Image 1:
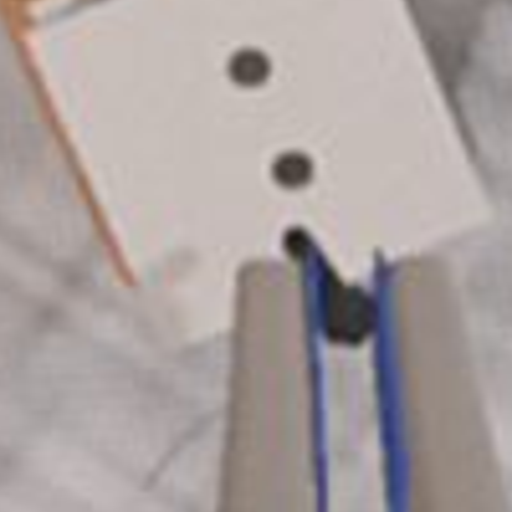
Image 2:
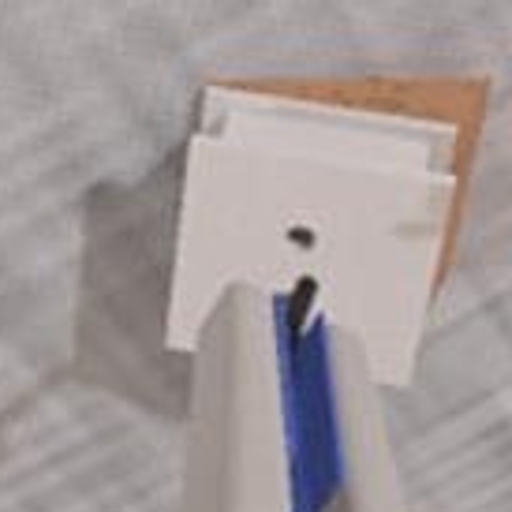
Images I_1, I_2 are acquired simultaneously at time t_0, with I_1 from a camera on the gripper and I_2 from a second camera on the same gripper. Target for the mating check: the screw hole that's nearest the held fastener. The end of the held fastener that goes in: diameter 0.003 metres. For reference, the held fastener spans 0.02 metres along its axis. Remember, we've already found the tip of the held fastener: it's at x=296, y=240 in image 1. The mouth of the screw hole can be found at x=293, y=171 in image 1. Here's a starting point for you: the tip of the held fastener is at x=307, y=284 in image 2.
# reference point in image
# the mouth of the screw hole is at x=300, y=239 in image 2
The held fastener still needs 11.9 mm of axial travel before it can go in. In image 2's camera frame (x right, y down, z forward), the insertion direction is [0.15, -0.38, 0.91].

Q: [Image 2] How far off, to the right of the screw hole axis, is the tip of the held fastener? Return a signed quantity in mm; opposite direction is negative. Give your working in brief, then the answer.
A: Tip at x=307, y=284, screw hole at x=300, y=239
Gap along the axis ≈ 11.9 mm
Pushed straight in, it lands at x=316, y=228
Its miss has a component of 14.3 px to the right
Scale that way ≈ 7.79 px/mm
Offset = 14.3 / 7.79 = 1.8 mm
Final answer: 1.8
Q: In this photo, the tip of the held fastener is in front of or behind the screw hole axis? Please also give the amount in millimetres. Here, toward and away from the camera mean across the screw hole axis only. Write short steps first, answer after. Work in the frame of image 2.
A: Image 2: tip at x=307, y=284, screw hole at x=300, y=239
Image 1: tip at x=296, y=240, screw hole at x=293, y=171
Let g be the gap along the axis, d the offset away from image 2's camera, and s the offset to the right in image 2
s ≈ 1.8 mm
In image 2 it looks 5.3 mm out along the axis: 0.59 g + 0.81 d - 0.01 s = 5.3
In image 1 it looks 6.0 mm out along the axis: 0.31 g - 0.94 d + 0.11 s = 6.0
Solving: g = 12.0 mm, d = -2.2 mm
Final answer: In front, 2.2 mm
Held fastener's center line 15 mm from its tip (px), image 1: x=335, y=299
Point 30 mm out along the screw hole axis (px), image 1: x=327, y=281
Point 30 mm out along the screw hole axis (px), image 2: x=272, y=392
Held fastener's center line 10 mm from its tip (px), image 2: x=290, y=330
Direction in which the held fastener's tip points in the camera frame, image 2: [0.26, -0.31, 0.91]
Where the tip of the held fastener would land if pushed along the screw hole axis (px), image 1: x=284, y=199
